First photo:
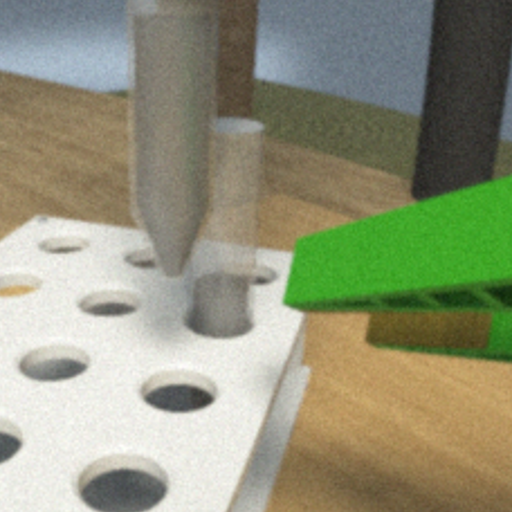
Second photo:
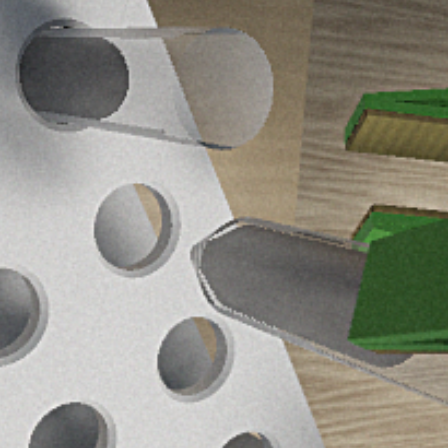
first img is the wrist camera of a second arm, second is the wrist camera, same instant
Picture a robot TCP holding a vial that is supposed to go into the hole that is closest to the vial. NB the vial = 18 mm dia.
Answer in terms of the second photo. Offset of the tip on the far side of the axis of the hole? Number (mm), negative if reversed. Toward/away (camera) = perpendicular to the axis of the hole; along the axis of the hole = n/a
-1.7

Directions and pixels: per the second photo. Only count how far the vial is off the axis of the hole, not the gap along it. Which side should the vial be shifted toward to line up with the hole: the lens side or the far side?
the far side

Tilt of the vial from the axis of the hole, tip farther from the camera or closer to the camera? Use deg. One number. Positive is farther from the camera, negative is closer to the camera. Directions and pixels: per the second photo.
4

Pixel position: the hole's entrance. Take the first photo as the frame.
[179, 385]

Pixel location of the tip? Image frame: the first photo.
[173, 277]

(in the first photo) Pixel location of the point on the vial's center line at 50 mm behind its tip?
[172, 47]

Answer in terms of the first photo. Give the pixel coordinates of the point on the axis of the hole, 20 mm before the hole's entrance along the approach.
[179, 313]

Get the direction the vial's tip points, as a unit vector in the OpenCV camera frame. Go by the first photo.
[-0.02, 0.91, 0.41]

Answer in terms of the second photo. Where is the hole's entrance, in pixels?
[137, 228]

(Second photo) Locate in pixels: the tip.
[200, 254]

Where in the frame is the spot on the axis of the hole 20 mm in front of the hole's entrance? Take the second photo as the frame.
[185, 244]

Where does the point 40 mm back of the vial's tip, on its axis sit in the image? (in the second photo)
[323, 293]

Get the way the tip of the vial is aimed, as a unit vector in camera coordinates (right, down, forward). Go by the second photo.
[-0.52, -0.21, 0.83]

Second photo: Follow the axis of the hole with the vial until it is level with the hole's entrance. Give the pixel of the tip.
[129, 230]

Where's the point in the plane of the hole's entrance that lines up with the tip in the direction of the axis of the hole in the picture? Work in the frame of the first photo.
[173, 383]

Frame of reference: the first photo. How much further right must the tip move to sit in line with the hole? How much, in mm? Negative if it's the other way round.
1.5
